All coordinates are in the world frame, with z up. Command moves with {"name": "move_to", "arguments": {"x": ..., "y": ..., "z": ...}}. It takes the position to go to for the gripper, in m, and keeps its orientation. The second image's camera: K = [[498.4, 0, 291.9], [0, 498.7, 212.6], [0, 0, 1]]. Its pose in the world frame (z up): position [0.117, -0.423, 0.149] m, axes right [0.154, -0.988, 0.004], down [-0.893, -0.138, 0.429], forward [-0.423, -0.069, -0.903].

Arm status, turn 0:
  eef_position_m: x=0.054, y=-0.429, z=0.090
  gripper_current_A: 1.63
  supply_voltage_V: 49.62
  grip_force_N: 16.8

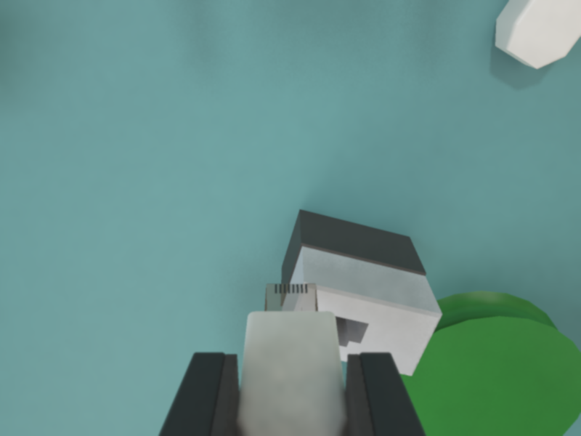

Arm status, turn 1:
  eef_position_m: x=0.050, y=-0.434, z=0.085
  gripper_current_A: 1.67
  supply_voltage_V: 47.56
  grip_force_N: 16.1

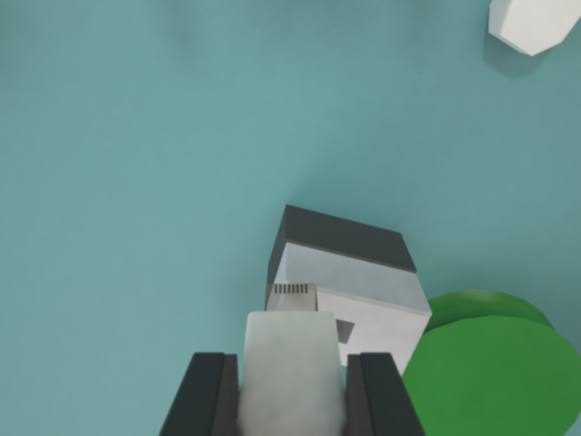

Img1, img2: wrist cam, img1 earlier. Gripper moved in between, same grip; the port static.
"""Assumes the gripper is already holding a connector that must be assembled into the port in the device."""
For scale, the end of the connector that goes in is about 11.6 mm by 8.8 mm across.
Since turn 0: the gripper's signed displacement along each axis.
x=-0.004, y=-0.005, z=-0.005
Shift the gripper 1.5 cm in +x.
{"name": "move_to", "arguments": {"x": 0.065, "y": -0.434, "z": 0.085}}
